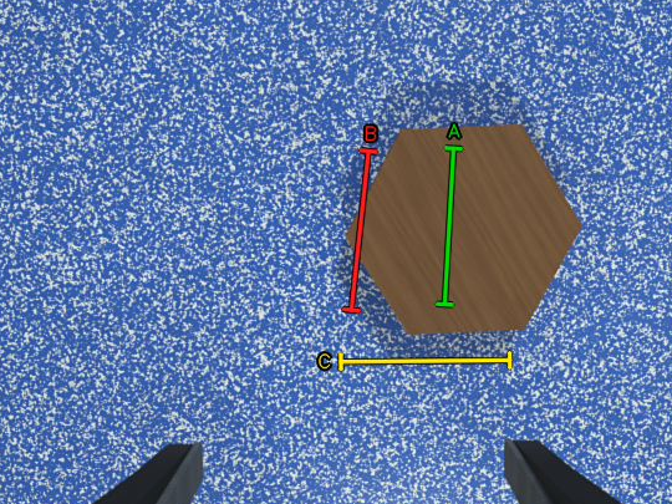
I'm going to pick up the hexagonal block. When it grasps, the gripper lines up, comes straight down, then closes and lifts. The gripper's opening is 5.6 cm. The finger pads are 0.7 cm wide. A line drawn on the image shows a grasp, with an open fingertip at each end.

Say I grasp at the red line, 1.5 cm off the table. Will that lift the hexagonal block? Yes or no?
No
